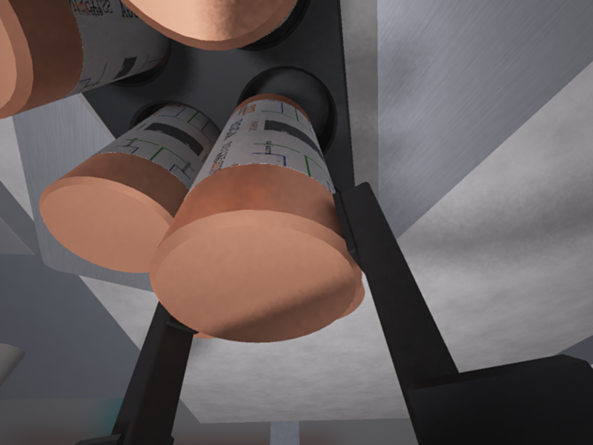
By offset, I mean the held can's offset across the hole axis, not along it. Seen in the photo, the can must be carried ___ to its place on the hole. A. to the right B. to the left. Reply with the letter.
A

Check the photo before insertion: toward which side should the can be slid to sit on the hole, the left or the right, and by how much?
The right, 9 mm

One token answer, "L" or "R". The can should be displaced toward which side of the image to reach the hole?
R

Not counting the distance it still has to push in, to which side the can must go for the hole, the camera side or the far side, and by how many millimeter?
To the camera side, 6 mm.
